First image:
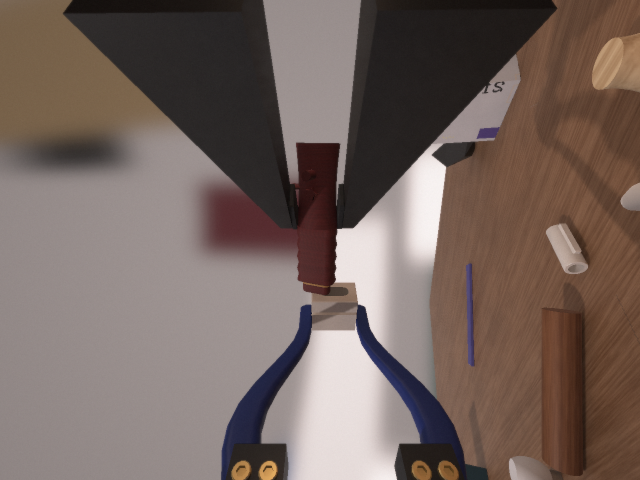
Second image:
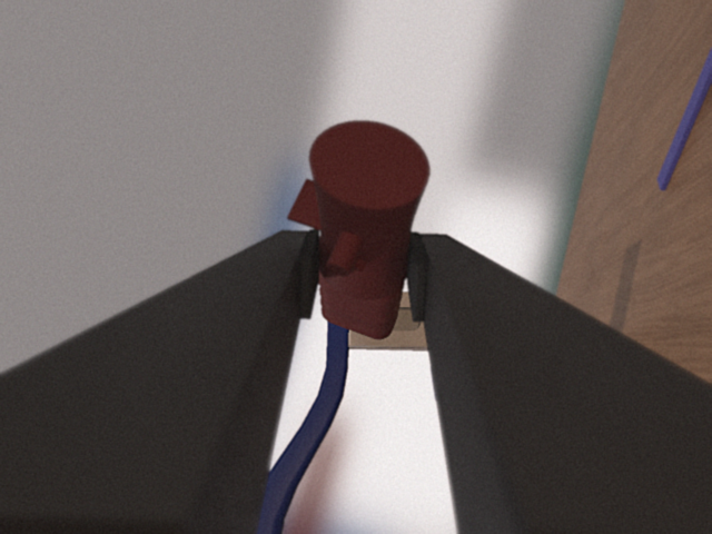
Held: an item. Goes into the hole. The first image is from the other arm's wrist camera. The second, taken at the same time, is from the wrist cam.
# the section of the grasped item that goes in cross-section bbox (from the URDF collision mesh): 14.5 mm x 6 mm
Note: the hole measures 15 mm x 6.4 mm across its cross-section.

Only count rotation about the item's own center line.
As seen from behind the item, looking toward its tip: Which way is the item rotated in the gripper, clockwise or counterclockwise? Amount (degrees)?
Clockwise, 19.5°

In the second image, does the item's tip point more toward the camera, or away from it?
Away

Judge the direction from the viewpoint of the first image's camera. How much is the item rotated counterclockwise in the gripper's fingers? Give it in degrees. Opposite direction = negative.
-19.5
